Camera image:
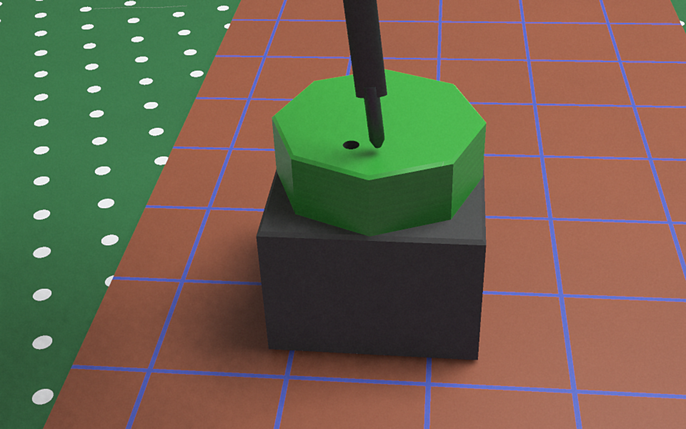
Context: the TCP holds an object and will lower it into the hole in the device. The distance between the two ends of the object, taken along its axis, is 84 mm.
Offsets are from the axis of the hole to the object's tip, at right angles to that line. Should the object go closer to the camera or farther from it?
Farther
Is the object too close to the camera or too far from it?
Too close
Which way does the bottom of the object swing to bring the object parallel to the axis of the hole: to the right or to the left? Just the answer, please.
left
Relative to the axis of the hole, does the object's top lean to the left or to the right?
left
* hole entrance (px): [351, 144]
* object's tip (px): [377, 146]
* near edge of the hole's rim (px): [351, 149]
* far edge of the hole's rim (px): [351, 140]
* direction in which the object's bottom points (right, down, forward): [0.13, 0.81, 0.57]
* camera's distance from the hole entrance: 23.9 cm
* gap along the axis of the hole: 1.8 mm
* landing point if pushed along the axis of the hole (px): [378, 152]
